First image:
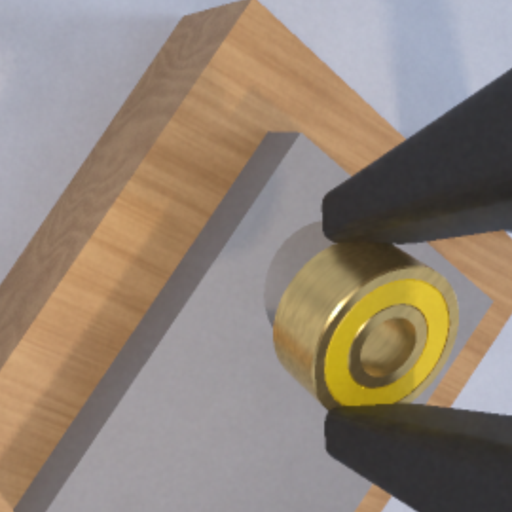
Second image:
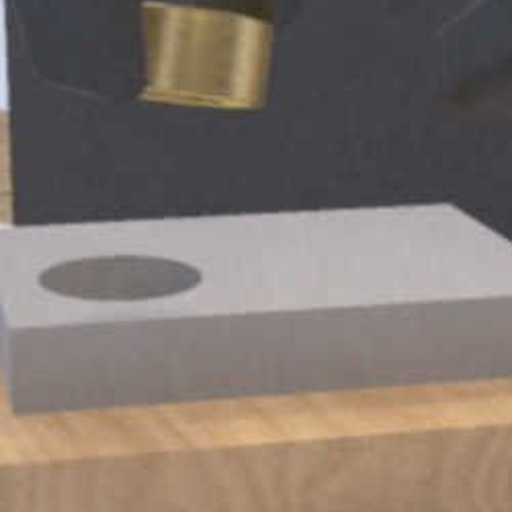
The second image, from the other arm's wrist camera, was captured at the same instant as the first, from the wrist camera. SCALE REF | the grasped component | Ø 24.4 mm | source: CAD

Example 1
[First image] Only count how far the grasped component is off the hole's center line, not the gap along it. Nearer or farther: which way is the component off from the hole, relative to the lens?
Nearer
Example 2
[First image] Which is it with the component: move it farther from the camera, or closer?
Move it farther from the camera, 13.5 mm.
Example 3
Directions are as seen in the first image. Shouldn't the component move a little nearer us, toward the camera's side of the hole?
No
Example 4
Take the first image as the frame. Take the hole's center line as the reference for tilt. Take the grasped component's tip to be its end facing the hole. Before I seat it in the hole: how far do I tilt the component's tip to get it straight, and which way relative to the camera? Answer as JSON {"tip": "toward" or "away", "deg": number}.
{"tip": "away", "deg": 9}
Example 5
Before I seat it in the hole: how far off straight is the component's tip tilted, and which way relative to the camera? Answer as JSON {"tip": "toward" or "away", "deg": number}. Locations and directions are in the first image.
{"tip": "toward", "deg": 9}
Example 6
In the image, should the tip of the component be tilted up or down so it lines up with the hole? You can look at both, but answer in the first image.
down
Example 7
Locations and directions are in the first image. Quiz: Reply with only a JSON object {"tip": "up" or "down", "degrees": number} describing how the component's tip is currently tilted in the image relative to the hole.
{"tip": "up", "degrees": 12}
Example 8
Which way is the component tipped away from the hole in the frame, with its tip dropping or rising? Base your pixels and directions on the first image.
rising
